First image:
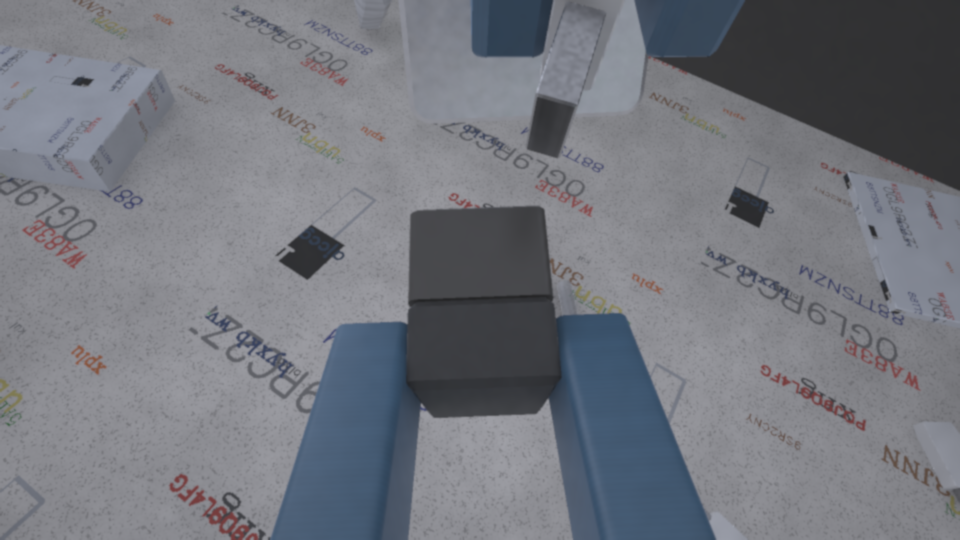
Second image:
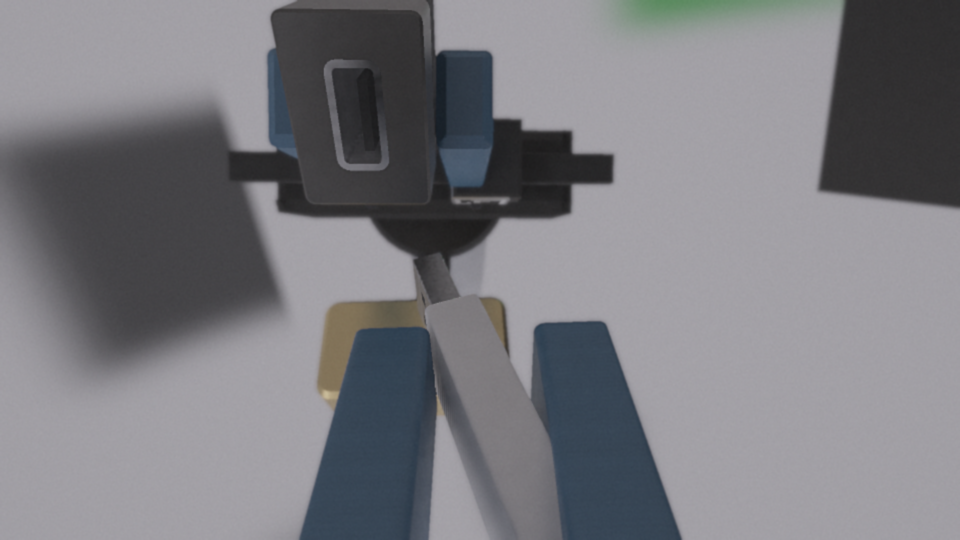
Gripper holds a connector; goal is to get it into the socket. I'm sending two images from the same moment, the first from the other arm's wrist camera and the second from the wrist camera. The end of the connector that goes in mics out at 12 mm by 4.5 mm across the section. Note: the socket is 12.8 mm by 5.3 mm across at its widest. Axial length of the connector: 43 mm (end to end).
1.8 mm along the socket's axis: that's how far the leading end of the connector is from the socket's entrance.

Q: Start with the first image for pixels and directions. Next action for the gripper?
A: Swing the connector's back end 20.6° left and 8.8° to the far side, pivoting on its leading end. Roll it 2.4° clockwise, as seen from its back end. Move the connector 10.2 mm left and 24.9 mm to the far side. Then guide it straight in.
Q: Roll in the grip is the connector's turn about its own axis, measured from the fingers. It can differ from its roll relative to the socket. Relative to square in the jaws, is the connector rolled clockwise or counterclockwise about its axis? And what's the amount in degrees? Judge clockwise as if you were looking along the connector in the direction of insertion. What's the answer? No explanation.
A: 1.9° clockwise
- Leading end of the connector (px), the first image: x=548, y=130
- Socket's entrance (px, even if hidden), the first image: x=478, y=248
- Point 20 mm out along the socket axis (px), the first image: x=474, y=145
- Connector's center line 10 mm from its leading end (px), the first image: x=571, y=56
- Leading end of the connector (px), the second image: x=428, y=282
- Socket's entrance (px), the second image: x=358, y=118
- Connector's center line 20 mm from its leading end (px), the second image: x=471, y=384
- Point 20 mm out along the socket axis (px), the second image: x=321, y=180
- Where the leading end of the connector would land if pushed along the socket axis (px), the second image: x=429, y=275
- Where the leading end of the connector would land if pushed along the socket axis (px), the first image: x=549, y=143
